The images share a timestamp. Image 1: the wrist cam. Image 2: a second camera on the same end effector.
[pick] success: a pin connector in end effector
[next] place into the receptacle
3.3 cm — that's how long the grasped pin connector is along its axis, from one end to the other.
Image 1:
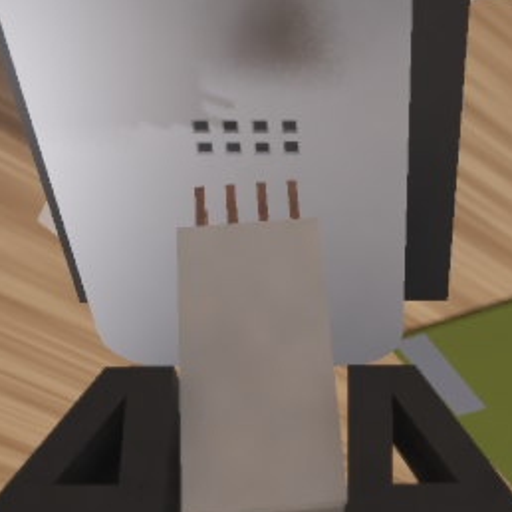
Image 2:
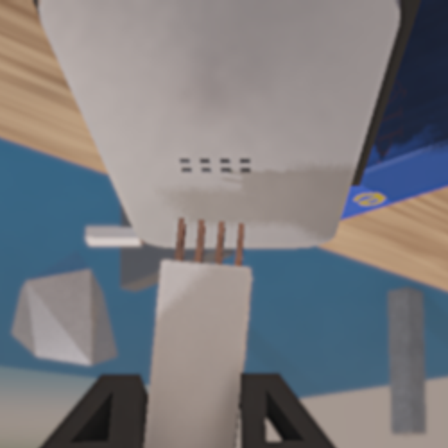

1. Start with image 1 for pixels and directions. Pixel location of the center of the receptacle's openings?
(246, 137)

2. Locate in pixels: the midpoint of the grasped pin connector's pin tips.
(247, 198)

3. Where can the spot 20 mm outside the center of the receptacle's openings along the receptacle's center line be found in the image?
(234, 323)

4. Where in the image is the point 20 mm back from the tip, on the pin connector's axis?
(259, 383)

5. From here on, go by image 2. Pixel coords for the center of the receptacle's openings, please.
(215, 166)

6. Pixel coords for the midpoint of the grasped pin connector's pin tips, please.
(212, 224)

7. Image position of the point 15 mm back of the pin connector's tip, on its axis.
(201, 340)

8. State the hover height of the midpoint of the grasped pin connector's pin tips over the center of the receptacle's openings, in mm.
7

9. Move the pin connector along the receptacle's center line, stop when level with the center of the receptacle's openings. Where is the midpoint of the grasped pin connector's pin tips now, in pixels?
(212, 168)

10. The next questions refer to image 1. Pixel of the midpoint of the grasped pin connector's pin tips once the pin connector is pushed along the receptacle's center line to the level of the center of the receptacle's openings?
(251, 132)

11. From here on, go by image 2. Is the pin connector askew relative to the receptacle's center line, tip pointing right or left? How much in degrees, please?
5.3° right

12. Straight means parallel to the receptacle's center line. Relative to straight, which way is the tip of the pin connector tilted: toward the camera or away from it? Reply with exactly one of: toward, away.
toward

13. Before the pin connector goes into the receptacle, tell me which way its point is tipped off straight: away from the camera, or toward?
Toward

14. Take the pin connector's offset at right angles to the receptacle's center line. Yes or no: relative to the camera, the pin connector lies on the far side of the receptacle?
Yes

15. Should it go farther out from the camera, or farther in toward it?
Farther in toward the camera, 1 mm.

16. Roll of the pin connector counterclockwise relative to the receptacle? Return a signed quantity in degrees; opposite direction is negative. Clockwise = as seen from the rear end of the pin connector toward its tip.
0.0
